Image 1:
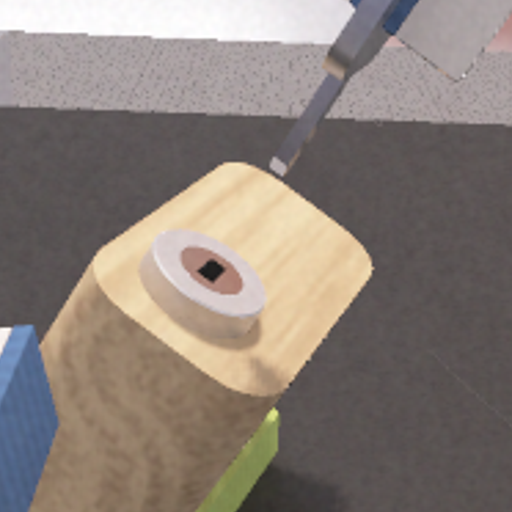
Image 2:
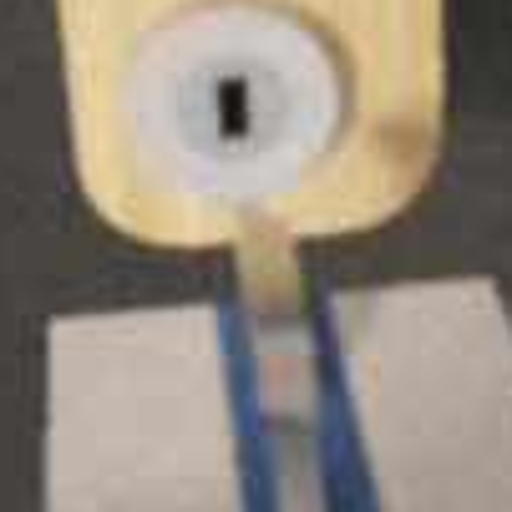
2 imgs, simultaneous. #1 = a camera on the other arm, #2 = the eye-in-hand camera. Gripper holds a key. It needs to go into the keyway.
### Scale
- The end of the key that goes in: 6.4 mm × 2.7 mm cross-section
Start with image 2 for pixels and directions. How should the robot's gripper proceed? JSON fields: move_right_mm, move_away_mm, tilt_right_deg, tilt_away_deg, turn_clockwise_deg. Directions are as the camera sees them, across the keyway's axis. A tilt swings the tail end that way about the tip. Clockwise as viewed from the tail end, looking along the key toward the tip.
{"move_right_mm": 0.2, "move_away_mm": 0.0, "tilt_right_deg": 0, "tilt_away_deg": 0, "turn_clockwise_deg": 0}

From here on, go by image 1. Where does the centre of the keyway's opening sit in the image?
[211, 270]

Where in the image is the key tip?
[277, 170]

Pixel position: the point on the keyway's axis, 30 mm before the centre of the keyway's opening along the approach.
[302, 136]

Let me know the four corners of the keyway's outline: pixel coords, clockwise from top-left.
[196, 271], [211, 258], [227, 269], [212, 283]

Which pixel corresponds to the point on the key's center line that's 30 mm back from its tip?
[374, 23]

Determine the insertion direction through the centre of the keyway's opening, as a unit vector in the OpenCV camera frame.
[-0.55, 0.75, 0.37]

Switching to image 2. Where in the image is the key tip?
[248, 206]

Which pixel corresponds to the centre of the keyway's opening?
[233, 108]

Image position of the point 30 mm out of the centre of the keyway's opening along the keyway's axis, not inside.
[257, 244]

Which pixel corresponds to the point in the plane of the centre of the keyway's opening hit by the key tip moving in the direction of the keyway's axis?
[231, 108]

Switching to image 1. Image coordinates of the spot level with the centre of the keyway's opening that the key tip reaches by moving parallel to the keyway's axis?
[210, 269]

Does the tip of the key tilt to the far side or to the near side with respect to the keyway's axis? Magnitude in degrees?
near side, 0.1 degrees

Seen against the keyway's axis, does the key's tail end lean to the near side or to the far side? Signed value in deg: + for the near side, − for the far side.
-0.1
